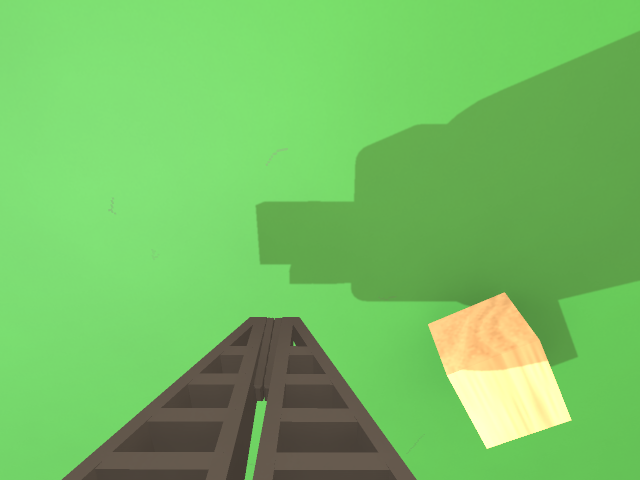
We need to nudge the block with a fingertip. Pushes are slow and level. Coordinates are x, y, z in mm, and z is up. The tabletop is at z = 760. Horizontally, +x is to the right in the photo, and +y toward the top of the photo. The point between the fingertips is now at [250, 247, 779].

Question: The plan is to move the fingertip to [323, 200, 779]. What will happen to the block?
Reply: It slides, and turns counterclockwise by about 25° (seen from above).

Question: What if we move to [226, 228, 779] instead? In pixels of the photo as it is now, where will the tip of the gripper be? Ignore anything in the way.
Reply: [200, 375]

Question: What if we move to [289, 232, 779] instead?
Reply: [410, 365]
